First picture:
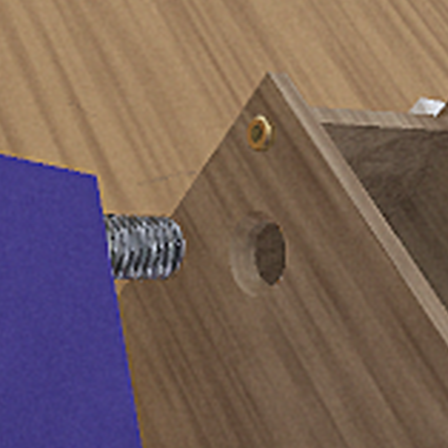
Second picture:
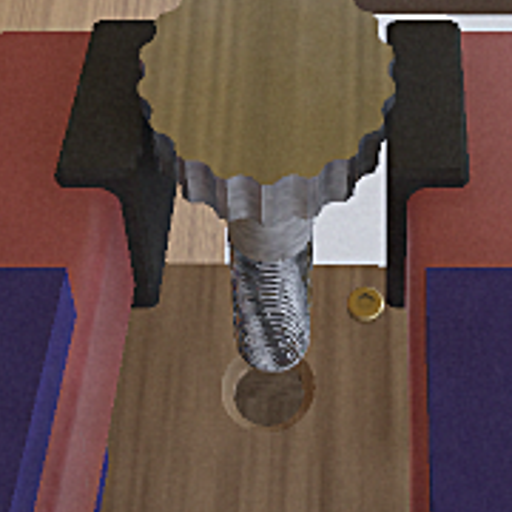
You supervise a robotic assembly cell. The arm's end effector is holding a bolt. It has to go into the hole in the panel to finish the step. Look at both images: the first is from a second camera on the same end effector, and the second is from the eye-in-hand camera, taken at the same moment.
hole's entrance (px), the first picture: [256, 254]
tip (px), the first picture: [165, 248]
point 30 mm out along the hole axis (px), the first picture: [51, 251]
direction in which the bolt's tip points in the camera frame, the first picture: [0.89, 0.03, 0.45]
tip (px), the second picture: [272, 339]
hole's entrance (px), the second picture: [268, 387]
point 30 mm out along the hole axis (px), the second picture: [256, 274]
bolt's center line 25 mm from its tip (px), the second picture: [270, 235]
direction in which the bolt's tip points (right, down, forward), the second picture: [-0.06, 0.54, 0.84]
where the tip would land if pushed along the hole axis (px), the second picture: [277, 389]
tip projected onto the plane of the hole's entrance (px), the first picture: [261, 249]
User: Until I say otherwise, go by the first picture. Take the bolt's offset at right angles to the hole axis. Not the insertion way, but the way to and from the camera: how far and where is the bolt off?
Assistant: 1 mm too close to the camera
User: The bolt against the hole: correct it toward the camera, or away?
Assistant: away
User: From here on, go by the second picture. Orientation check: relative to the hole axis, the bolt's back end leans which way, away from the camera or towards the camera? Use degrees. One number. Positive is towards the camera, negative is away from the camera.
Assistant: 1
